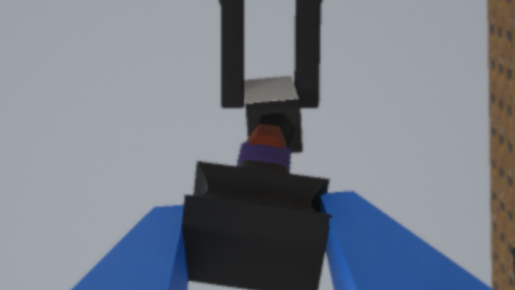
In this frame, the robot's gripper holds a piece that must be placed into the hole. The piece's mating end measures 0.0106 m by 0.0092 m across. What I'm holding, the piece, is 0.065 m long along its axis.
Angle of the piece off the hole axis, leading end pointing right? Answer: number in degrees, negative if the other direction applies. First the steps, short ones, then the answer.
Leading end at [267, 141]
50 mm back along its center line: [256, 216]
If it were straight, that would be at [277, 215]
The difference has a component of 21.5 px left
At about 4.82 px/mm, that's 21.5 / 4.82 = 4.5 mm
Its back end leans asin(4.5 / 50) = 5° that way, so its leading end points right
So: 5

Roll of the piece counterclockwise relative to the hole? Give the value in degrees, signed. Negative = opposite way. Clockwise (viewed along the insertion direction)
-11

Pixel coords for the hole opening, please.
[274, 132]

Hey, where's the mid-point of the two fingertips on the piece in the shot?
[253, 214]

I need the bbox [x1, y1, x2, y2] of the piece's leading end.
[249, 124, 285, 157]

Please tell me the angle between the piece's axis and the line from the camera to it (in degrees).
18°

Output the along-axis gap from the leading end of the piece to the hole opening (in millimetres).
7.2 mm

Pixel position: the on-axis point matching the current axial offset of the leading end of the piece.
[276, 140]

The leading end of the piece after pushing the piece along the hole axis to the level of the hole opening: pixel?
[265, 132]
